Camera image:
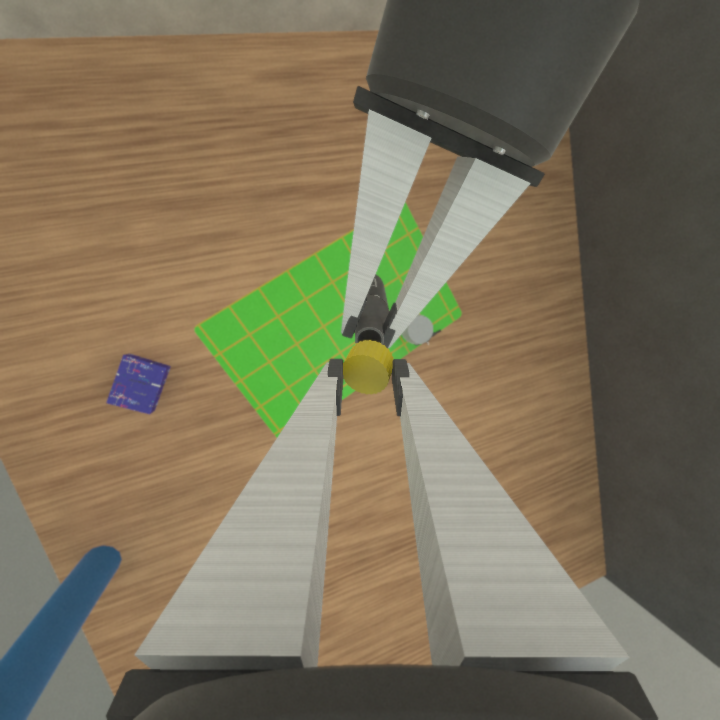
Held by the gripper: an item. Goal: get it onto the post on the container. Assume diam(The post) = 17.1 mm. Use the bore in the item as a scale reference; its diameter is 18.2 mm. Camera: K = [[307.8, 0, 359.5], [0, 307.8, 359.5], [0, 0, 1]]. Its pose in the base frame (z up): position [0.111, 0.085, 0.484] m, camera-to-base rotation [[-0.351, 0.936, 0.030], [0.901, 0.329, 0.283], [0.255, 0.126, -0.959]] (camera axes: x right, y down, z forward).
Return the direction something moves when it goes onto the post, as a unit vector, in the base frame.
[-0.47, 0.07, -0.88]
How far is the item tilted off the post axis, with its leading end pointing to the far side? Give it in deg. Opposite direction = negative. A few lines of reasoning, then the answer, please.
Leading end at [371, 360]
10 mm back along its center line: [366, 371]
If it were straight, that would be at [372, 371]
The difference has a component of 0.7 px to the far side
At about 1.77 px/mm, that's 0.7 / 1.77 = 0.4 mm
Its back end leans asin(0.4 / 10) = 2° that way, so its leading end points to the near side
Answer: -2
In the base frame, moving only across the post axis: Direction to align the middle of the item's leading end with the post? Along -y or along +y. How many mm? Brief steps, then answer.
Move right ≈ -0.5 mm, along [-0.40, 0.87, 0.28]
Move to the far side ≈ 4.8 mm, along [0.79, 0.49, -0.38]
y: -0.5 × 0.87 + 4.8 × 0.49 = 1.9 mm
Answer: 1.9 mm +y
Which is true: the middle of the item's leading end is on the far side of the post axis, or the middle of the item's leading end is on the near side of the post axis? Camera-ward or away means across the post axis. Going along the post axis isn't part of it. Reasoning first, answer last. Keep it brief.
Leading end at [371, 360], post at [369, 340]
Gap along the axis ≈ 29.5 mm
Pushed straight on, it lands at [369, 333]
Its miss has a component of 7.3 px to the near side
Scale that way ≈ 1.53 px/mm
Offset = 7.3 / 1.53 = 4.8 mm
Answer: near side
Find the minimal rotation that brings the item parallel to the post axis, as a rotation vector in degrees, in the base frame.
[-11, -10, 5]
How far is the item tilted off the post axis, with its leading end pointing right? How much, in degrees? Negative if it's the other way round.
16
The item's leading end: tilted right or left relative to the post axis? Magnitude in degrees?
16° right
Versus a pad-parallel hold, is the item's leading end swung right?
yes
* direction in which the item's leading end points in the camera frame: [0.27, -0.56, 0.79]
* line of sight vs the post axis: 28°
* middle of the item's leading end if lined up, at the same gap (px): [370, 368]
